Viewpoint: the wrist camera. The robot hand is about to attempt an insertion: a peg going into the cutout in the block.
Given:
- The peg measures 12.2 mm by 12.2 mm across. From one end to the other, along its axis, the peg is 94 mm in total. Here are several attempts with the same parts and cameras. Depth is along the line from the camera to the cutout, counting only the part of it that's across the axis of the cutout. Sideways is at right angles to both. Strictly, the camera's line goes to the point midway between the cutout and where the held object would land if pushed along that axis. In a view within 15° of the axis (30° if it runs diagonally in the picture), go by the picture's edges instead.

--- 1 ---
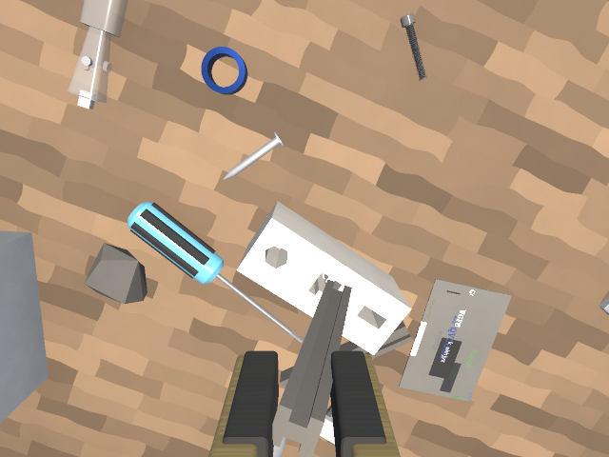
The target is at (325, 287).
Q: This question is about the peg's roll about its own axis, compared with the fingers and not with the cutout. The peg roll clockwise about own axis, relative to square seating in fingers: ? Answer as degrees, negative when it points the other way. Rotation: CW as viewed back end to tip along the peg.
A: 16
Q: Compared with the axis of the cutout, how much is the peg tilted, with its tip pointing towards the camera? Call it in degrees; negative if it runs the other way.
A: -4
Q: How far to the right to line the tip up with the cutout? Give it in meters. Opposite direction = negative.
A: -0.0050
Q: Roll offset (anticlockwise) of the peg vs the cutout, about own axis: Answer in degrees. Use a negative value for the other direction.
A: 18
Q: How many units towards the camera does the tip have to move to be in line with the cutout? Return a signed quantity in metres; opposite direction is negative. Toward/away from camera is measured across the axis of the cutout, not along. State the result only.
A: -0.0049
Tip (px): (336, 294)
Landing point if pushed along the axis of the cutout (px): (332, 277)
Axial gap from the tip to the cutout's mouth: 0.0215 m

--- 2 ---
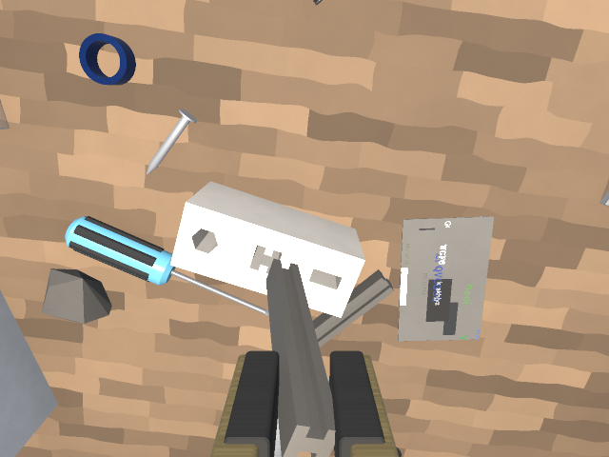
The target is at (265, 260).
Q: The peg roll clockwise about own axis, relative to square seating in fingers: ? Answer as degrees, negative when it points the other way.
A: 19
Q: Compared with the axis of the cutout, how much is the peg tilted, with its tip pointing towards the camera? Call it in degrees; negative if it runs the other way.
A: 1
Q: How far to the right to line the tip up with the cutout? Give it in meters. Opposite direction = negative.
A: -0.0089
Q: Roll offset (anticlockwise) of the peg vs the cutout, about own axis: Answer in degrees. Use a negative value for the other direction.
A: -1
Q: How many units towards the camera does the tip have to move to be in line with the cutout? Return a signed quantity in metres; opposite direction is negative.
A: 0.0000
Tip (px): (281, 272)
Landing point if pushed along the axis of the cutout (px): (283, 264)
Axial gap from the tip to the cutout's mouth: 0.0094 m

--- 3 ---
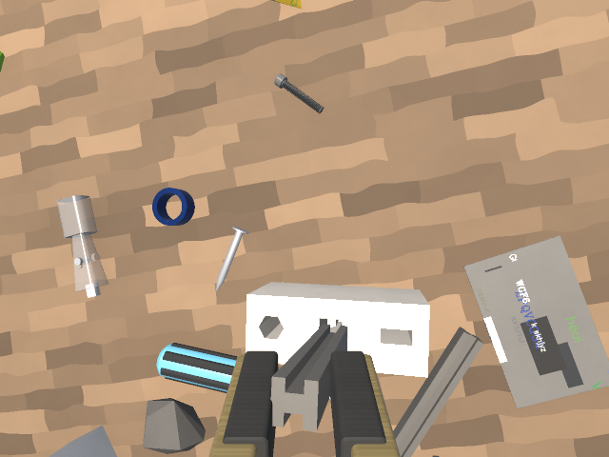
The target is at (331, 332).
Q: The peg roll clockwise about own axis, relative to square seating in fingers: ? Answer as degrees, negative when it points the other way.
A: 2
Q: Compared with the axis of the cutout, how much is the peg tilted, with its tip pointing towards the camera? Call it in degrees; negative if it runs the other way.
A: -5
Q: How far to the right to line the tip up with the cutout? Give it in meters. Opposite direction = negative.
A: -0.0025
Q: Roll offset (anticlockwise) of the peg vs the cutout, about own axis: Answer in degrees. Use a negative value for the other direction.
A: 0
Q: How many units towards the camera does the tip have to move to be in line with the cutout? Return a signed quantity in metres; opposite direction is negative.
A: 0.0004
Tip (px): (335, 337)
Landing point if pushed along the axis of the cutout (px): (336, 335)
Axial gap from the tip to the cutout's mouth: 0.0051 m

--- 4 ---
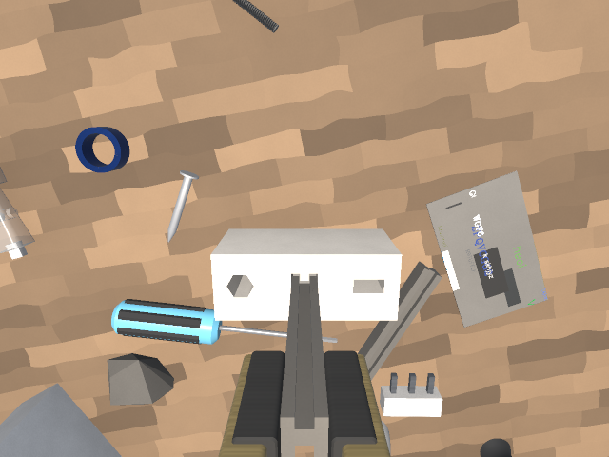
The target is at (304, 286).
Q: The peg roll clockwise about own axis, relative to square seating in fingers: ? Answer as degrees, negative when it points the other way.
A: 0
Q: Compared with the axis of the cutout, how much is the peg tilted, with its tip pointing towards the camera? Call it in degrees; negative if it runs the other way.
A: 0
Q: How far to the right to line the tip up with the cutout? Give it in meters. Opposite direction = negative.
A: 0.0000
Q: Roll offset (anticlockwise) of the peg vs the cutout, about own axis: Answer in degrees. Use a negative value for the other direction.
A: 0
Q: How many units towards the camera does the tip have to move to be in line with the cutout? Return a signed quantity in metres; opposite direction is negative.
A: 0.0000
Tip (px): (304, 287)
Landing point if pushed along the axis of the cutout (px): (304, 286)
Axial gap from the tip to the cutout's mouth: 0.0018 m

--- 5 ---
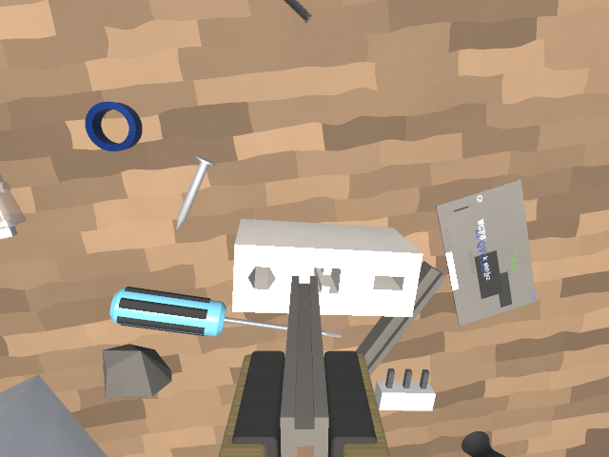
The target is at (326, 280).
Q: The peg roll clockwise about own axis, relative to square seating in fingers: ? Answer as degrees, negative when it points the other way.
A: 0
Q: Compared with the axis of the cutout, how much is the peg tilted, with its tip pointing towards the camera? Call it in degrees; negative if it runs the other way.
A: -2
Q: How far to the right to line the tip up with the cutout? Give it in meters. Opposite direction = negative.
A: 0.0113
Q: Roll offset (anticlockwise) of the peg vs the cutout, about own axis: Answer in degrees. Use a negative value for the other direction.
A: 5
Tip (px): (304, 287)
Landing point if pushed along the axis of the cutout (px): (304, 286)
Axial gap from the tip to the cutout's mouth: 0.0014 m

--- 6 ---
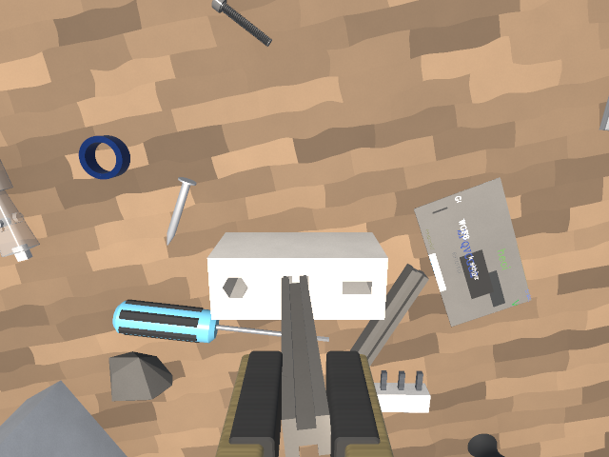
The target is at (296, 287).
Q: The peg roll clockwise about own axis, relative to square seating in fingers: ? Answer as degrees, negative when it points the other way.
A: -4
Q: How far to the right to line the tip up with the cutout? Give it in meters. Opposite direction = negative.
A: 0.0006
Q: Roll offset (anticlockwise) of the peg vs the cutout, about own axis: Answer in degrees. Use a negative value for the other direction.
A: 4
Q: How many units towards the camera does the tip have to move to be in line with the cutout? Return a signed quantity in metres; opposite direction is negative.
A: -0.0050
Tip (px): (295, 287)
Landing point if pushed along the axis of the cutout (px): (295, 278)
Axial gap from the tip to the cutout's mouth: 0.0115 m

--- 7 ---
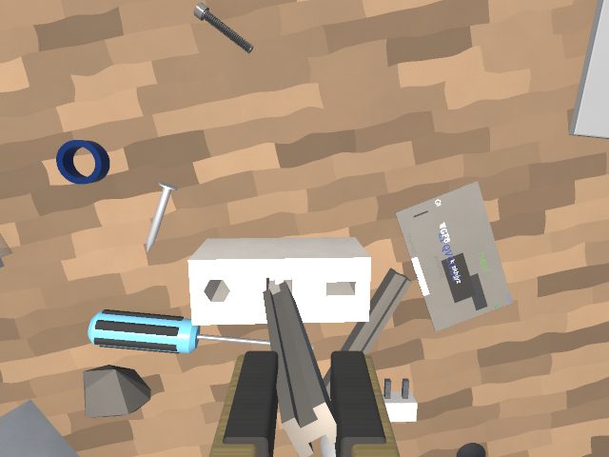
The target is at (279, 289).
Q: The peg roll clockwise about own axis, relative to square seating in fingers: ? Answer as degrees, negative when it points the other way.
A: -24
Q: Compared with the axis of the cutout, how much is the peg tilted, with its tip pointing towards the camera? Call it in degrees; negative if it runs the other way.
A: 0
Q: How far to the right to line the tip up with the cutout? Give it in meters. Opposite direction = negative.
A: -0.0002
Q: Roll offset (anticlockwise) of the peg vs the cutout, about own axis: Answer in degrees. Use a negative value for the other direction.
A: 24
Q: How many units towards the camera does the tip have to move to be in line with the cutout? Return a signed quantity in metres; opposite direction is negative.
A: 0.0002
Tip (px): (279, 297)
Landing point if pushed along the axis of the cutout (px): (279, 290)
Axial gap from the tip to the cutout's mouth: 0.0094 m

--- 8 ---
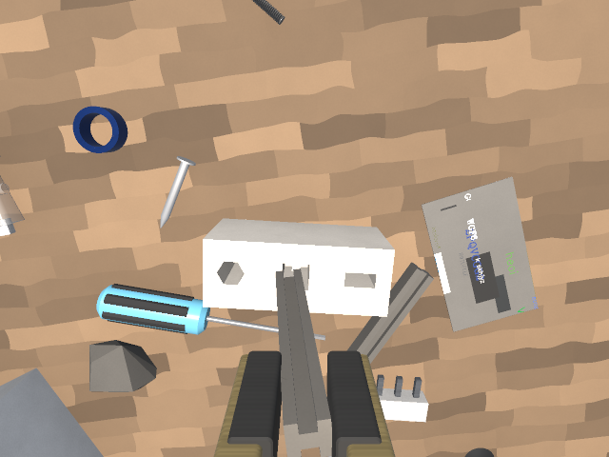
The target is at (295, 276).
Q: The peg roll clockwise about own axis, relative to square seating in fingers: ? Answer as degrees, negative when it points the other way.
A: -5
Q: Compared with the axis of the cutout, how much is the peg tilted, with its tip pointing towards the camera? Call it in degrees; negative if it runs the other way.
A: 4
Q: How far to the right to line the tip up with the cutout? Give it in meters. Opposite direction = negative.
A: 0.0028
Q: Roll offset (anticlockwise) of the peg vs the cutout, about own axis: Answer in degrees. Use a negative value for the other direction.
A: 9
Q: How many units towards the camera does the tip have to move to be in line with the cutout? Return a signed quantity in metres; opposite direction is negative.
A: 0.0020
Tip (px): (289, 281)
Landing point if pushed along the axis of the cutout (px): (289, 280)
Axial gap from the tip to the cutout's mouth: 0.0015 m
